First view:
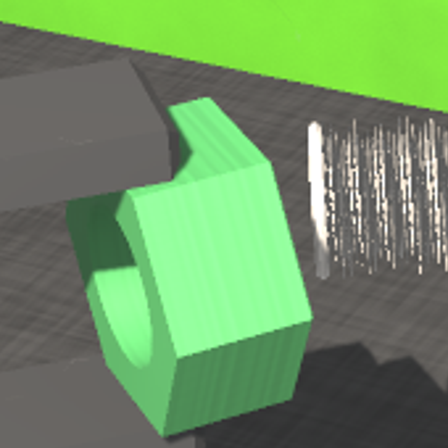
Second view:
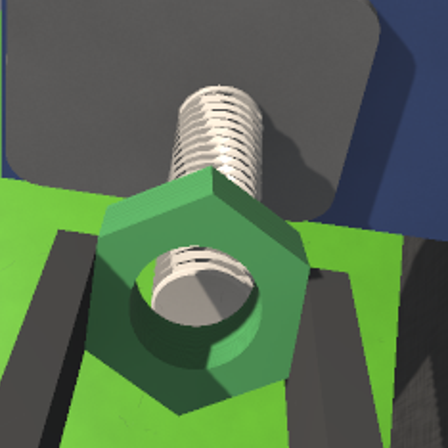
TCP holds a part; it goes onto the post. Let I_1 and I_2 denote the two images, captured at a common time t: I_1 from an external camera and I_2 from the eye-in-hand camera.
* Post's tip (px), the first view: (312, 201)
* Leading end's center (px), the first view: (252, 248)
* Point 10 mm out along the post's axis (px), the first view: (232, 205)
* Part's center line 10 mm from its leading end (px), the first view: (174, 270)
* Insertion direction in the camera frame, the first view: [1.00, -0.05, 0.01]
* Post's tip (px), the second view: (202, 310)
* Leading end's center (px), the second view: (195, 270)
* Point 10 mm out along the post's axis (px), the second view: (199, 350)
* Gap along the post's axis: 7 mm
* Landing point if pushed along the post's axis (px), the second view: (198, 242)
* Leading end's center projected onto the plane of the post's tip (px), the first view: (312, 245)
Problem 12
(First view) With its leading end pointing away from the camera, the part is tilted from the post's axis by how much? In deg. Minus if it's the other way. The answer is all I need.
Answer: 20
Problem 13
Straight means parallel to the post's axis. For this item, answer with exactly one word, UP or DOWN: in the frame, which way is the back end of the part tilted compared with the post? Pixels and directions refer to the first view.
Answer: DOWN
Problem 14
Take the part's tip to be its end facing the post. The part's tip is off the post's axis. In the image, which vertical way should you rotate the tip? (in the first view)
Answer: Down
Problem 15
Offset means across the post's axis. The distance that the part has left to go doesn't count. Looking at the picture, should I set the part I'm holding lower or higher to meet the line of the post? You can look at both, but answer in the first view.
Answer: higher
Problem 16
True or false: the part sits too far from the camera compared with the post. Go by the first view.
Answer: False
